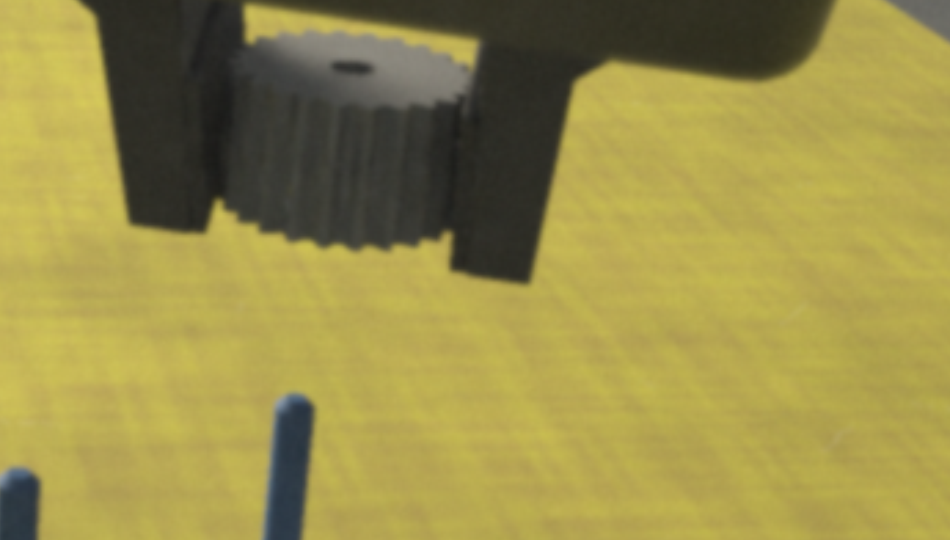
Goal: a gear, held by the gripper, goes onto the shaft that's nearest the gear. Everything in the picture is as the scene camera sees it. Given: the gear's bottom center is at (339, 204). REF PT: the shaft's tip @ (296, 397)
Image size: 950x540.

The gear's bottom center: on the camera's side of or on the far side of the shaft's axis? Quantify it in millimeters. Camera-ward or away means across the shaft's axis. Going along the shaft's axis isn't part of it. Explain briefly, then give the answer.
Bottom at (339, 204), shaft at (296, 397)
Gap along the axis ≈ 26.4 mm
Pushed straight on, it lands at (319, 398)
Its miss has a component of 1.5 px away from the camera
Scale that way ≈ 3.46 px/mm
Offset = 1.5 / 3.46 = 0.4 mm
Final answer: 0.4 mm to the far side

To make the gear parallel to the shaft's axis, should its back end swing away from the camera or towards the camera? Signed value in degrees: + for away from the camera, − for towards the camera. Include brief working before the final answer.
If it were straight, the gear would be seen about 69° from end-on
It's seen about 69° from end-on
Its back end leans 69 - 69 = 0°
Final answer: 0

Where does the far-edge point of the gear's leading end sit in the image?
(343, 166)

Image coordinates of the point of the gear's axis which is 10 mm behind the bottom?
(347, 126)

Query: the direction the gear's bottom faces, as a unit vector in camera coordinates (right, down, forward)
[-0.09, 0.92, 0.38]

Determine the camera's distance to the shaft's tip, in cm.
28.2 cm

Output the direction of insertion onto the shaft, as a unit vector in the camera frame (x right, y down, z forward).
[-0.09, 0.92, 0.38]
